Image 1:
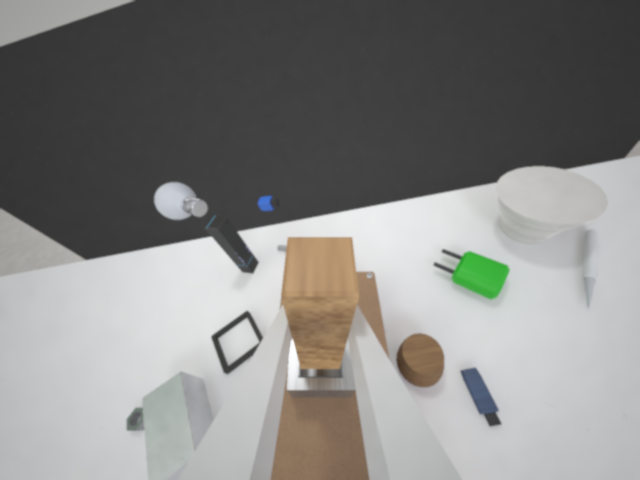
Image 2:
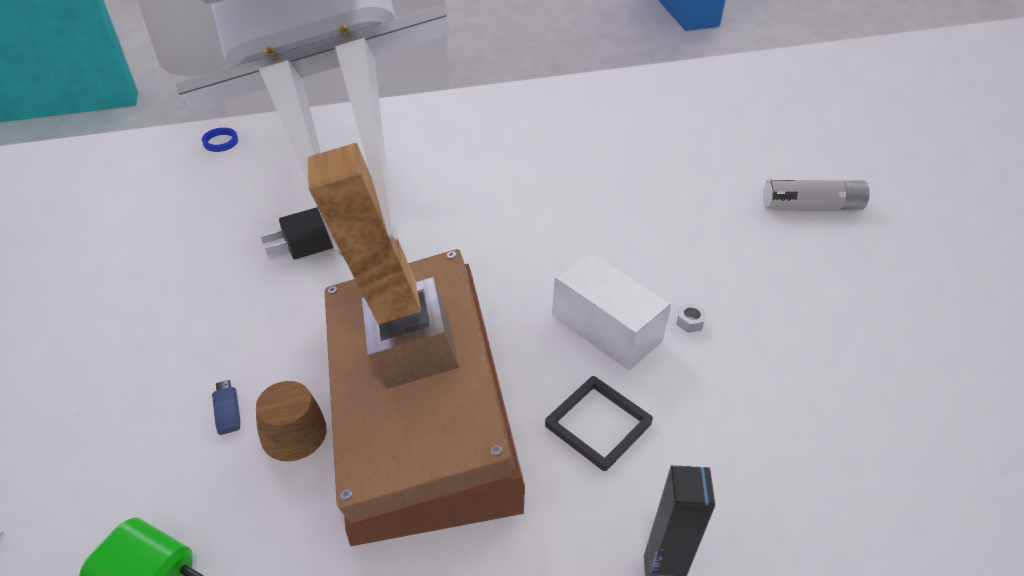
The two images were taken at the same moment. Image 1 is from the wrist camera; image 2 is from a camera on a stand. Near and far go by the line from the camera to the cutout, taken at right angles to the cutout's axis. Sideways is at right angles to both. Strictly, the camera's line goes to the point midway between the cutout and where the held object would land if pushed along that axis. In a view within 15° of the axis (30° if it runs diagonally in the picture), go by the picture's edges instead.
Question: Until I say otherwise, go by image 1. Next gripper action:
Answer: It's lined up and straight, so push it straight in.
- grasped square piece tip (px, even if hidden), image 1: x=319, y=348
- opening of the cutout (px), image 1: x=321, y=353
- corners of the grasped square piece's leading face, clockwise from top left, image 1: x=304, y=331, x=335, y=331, x=337, y=367, x=302, y=367
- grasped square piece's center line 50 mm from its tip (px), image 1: x=319, y=314
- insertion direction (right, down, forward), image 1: [0.00, 0.64, 0.77]
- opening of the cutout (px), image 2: x=401, y=314
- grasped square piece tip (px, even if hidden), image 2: x=397, y=303
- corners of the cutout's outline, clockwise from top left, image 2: x=375, y=303, x=422, y=290, x=428, y=325, x=380, y=340
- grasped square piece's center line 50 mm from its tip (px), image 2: x=364, y=231
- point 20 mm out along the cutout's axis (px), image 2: x=389, y=288
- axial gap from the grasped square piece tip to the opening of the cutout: 9 mm
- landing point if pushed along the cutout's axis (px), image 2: x=402, y=314
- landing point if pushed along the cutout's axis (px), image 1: x=319, y=352
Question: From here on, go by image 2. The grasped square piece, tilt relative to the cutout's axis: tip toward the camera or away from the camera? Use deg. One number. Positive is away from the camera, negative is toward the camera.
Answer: 0.0
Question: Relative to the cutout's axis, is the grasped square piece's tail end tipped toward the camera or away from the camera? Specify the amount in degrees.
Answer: 0.0°
